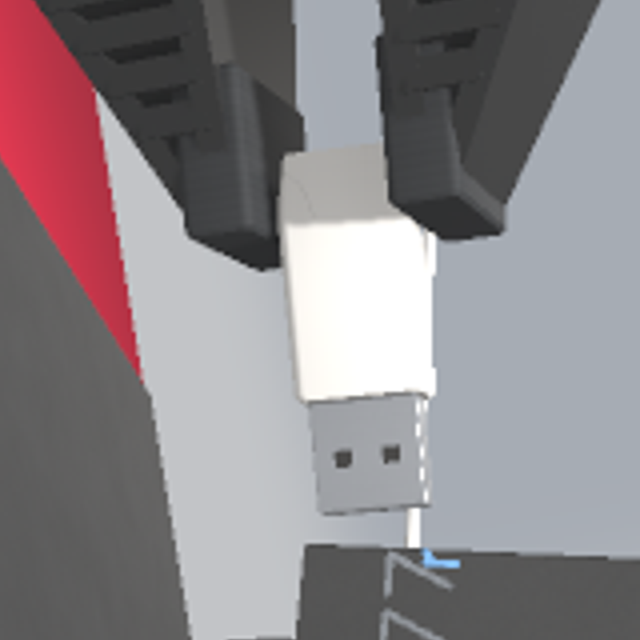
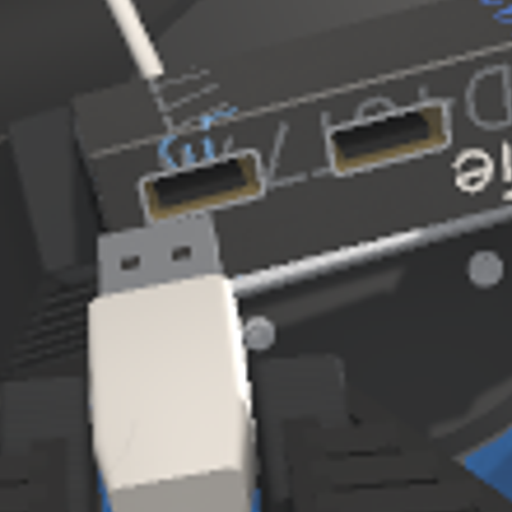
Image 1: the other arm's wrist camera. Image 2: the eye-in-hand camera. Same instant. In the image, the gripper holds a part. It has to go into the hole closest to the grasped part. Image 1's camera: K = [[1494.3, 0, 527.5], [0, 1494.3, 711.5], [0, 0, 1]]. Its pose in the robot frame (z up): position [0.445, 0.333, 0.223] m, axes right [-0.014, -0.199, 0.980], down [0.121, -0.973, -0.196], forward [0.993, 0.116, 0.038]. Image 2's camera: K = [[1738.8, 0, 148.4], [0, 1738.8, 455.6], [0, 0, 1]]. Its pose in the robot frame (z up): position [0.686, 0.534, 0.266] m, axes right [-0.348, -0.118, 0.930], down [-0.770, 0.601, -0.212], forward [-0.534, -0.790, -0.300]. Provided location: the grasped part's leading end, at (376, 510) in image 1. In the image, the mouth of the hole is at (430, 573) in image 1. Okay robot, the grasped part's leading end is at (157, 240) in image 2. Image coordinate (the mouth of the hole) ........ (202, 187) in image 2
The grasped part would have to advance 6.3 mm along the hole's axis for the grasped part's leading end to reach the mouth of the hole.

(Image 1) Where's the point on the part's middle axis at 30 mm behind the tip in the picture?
(350, 232)

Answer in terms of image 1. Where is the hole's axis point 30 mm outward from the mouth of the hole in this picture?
(452, 311)

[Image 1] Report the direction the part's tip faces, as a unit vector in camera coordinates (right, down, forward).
[0.09, 0.99, 0.07]

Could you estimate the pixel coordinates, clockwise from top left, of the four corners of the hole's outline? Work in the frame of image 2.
(142, 181), (253, 152), (261, 192), (152, 221)

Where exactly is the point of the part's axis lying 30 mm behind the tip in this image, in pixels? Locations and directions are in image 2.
(174, 441)

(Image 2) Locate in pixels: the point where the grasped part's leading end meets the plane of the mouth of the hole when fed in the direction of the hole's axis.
(149, 215)

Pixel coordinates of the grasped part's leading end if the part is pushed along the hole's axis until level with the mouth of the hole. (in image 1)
(371, 567)

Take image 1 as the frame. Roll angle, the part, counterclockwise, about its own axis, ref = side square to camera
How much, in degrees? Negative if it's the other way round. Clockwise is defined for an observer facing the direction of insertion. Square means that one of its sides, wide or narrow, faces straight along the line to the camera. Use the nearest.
-12

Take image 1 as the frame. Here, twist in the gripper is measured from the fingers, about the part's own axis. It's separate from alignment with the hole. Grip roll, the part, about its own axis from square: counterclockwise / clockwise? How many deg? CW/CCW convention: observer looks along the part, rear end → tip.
Counterclockwise, 8°

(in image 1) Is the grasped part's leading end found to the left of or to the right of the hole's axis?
Left

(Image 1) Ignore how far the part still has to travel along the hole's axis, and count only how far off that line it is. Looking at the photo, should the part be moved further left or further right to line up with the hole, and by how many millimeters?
Further right, 6.5 mm

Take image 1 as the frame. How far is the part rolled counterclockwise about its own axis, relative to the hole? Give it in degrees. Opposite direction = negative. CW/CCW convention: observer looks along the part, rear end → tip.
1

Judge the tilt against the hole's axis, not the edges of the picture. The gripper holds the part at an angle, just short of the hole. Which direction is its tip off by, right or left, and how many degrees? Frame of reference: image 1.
Right, 10 degrees

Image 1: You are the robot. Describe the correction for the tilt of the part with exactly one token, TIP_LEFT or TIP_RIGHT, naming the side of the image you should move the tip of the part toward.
TIP_LEFT

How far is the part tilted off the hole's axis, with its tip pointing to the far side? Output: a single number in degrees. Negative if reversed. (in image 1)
10

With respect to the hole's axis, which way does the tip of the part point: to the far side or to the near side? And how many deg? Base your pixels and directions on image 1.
Far side, 10°

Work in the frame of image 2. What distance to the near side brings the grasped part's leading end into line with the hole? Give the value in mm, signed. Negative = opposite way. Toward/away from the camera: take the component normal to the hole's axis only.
0.9

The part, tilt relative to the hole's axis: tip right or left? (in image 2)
Right
